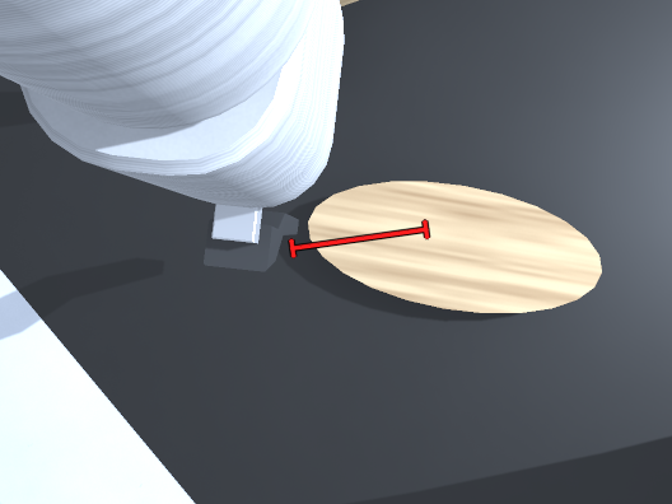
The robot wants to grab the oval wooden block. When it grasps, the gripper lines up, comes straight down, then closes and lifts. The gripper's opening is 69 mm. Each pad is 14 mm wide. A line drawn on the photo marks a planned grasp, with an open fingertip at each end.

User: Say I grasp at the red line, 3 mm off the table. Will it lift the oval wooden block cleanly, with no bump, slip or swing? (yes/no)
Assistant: no
